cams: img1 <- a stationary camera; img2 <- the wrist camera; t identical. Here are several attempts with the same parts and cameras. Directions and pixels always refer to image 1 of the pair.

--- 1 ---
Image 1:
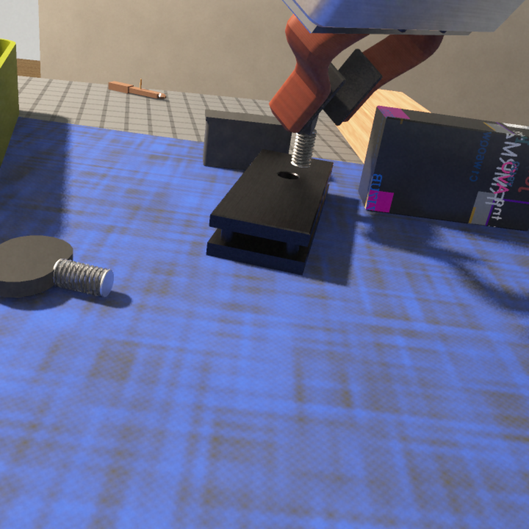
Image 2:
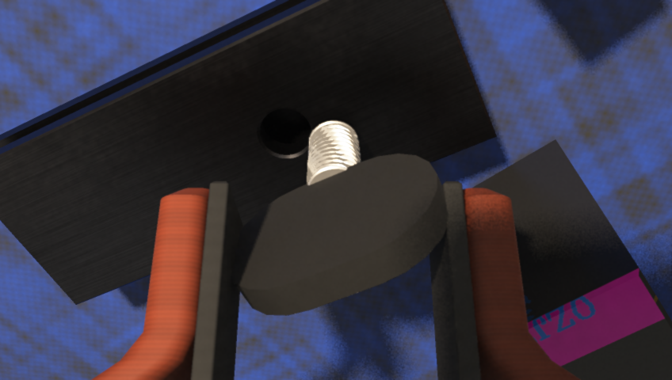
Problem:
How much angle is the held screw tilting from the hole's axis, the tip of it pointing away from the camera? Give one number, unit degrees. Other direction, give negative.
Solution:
0
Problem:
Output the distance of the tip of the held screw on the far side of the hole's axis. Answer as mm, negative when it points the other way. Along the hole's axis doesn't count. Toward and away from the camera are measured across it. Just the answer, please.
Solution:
+7
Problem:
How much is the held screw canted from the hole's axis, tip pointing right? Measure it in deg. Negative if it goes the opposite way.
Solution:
-1
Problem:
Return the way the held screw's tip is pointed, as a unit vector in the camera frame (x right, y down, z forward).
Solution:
[-0.16, 0.88, 0.44]
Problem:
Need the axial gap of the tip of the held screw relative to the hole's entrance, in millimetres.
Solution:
3 mm

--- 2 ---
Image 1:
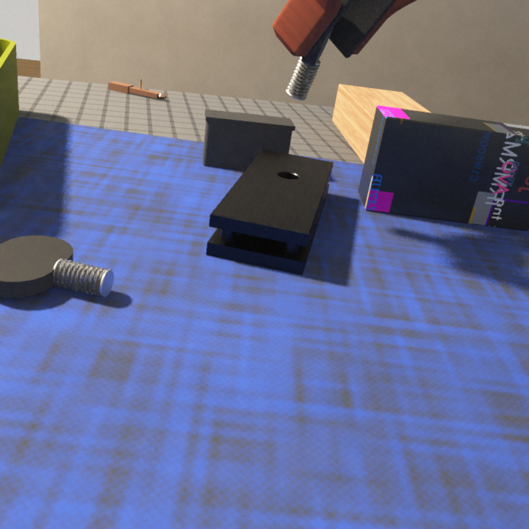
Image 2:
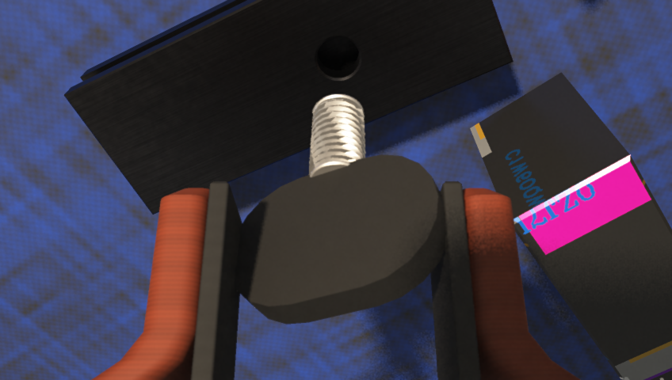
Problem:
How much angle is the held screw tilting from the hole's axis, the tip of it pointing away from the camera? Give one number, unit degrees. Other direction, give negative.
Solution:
+10
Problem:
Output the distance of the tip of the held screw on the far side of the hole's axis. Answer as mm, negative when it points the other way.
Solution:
+1
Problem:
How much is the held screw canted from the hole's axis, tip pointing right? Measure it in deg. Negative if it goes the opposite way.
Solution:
-14
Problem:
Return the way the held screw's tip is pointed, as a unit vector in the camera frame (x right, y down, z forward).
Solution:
[-0.35, 0.74, 0.58]
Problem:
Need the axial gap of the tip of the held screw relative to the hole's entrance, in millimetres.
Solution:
30 mm
